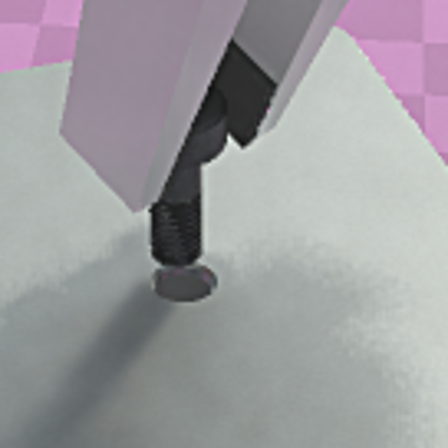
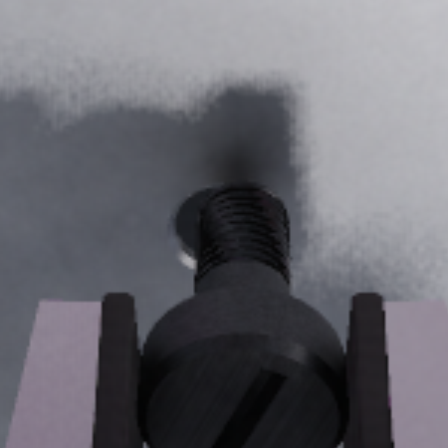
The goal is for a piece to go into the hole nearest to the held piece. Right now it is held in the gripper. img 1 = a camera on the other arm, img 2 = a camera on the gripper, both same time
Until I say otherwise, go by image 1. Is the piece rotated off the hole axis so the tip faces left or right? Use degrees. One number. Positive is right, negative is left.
1

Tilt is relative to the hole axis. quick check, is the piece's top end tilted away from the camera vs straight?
no

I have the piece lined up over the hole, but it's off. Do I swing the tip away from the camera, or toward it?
Toward the camera.

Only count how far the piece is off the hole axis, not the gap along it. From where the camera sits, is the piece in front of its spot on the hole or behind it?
behind
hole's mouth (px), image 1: (184, 281)
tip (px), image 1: (176, 251)
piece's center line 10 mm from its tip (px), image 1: (175, 198)
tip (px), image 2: (242, 217)
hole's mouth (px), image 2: (223, 230)
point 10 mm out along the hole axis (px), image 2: (227, 294)
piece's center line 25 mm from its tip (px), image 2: (242, 403)
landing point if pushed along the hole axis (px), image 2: (241, 199)
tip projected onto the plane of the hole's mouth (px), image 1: (176, 267)
